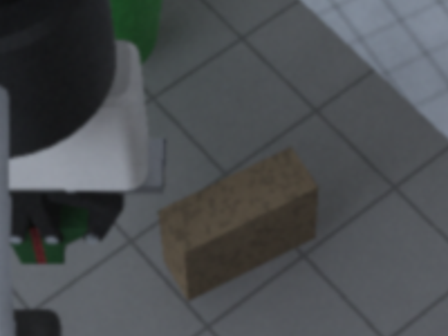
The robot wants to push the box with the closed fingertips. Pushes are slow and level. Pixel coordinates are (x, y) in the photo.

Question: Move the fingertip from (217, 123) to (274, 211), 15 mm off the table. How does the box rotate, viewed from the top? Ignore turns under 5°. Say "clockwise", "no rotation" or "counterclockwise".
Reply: clockwise
